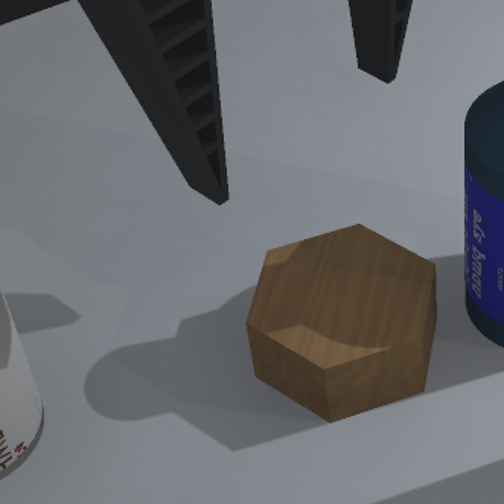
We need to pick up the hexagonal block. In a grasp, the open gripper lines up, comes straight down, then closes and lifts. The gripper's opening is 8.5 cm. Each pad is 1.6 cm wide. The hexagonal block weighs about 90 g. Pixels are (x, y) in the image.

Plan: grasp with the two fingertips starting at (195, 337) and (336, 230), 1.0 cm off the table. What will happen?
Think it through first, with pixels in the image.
Way in: clear.
The fingers overlap it by 2.4 cm from their tips.
They only catch its edge, so the first finger pushes it aside.
Answer: A finger catches its edge, and pushes it aside.
